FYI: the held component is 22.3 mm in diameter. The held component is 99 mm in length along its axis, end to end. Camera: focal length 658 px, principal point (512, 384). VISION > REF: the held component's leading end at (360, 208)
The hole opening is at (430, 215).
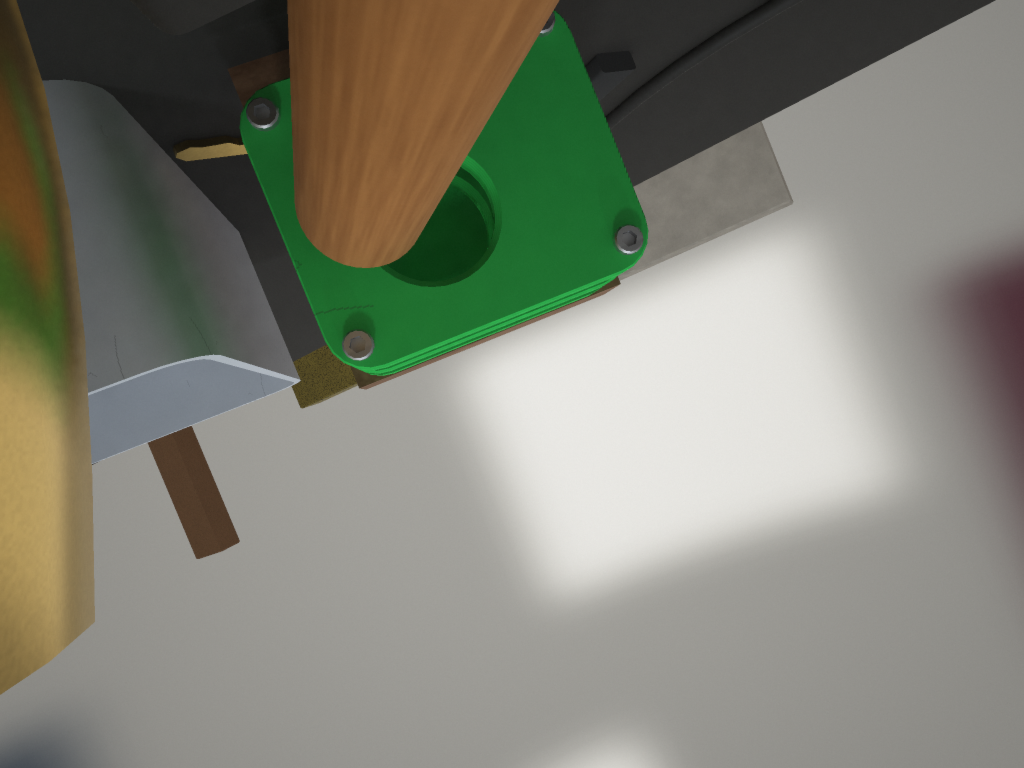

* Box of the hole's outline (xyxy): [363, 150, 495, 280]
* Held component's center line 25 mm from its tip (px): (375, 152)
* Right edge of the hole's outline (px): (494, 205)
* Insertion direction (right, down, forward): [-0.12, 0.03, 0.99]
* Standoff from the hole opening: 7 mm
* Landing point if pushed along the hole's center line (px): (364, 219)
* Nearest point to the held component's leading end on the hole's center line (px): (430, 204)
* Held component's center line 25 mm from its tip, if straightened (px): (341, 156)
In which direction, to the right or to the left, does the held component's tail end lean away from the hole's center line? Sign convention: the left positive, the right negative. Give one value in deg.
-11
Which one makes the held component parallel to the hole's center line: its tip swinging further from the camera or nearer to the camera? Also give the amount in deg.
0°
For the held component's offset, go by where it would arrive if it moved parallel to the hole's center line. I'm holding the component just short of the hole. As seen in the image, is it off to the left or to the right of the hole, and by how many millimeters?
To the left, 12 mm
